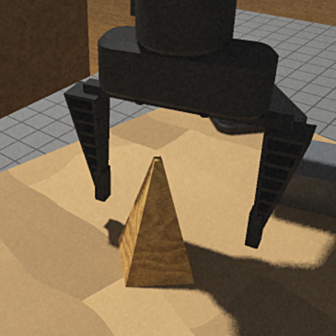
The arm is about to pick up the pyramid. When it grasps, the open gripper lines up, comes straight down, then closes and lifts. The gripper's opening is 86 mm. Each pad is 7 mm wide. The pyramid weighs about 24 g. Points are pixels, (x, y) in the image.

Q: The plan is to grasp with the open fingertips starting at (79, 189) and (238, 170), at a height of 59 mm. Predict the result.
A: It's held firmly, and lifts cleanly.
